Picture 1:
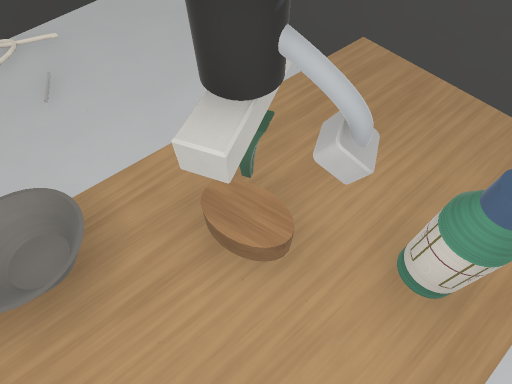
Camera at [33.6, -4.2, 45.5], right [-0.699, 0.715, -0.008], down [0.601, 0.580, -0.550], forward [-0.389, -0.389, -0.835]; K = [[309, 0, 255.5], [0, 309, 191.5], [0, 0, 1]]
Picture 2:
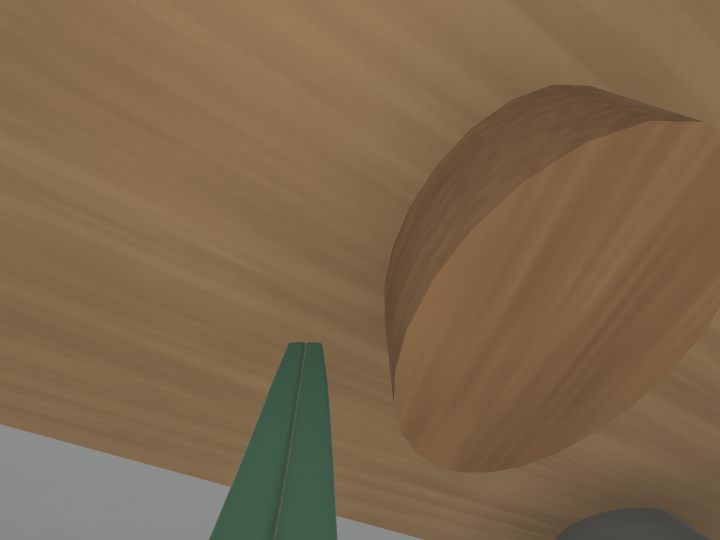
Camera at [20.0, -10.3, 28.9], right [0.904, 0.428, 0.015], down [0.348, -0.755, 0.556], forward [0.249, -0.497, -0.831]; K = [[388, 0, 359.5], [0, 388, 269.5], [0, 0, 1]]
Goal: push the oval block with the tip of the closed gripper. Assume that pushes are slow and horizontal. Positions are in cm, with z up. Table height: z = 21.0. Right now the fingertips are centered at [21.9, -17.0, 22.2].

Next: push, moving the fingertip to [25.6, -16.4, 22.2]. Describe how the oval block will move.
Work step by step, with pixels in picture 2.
The push goes from [306, 353] to [451, 380].
In picture 2, it goes mostly right.
The center of mass is at [517, 303]. Projected to the push's height, it's at [514, 298].
The push's line passes below the center of mass.
Pushing right, below the center of mass, turns it counterclockwise.
Answer: It slides, and turns counterclockwise by about 25° (seen from above).

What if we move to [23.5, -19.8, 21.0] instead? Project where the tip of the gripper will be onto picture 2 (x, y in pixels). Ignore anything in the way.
[326, 399]

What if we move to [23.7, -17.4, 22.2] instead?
[365, 382]

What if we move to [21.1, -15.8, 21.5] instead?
[294, 288]

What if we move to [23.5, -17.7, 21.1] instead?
[356, 357]
